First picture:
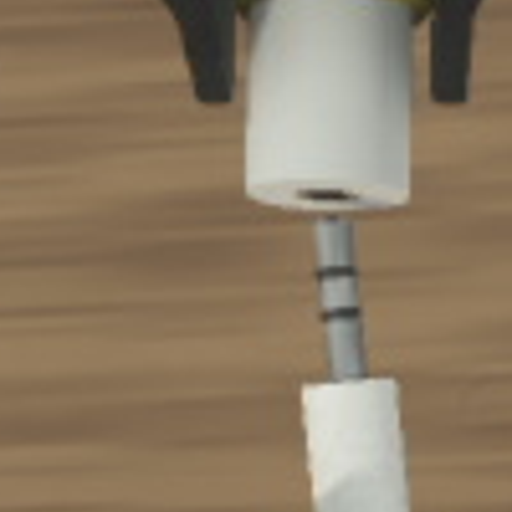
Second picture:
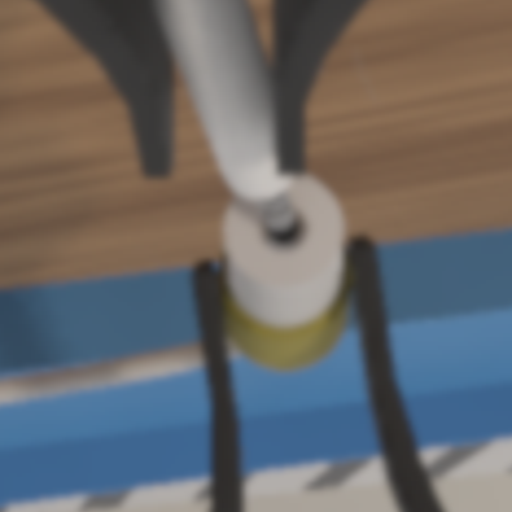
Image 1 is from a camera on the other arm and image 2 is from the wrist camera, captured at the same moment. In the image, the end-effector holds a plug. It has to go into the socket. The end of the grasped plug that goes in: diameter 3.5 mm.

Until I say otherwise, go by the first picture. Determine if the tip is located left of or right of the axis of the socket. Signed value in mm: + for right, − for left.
0.3
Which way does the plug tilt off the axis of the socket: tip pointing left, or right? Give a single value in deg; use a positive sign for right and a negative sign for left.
-8
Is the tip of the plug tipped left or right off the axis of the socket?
left
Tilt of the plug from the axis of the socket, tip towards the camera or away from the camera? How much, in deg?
4 degrees towards
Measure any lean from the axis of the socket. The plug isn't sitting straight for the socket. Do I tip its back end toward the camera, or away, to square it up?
Toward
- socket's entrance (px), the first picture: x=327, y=195
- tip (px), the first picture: x=330, y=217
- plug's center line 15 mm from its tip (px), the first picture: x=349, y=394
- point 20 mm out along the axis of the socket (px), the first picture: x=321, y=432
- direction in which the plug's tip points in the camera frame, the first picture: [-0.11, -0.98, -0.14]
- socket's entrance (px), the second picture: x=283, y=228
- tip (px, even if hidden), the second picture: x=280, y=217
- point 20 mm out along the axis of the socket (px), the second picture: x=282, y=160
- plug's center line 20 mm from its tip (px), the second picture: x=251, y=137
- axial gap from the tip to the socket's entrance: 1.8 mm
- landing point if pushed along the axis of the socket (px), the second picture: x=280, y=223
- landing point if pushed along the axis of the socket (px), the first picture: x=331, y=196
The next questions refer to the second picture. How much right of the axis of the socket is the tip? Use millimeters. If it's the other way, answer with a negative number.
-0.4
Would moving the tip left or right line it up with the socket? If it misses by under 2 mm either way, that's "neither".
neither
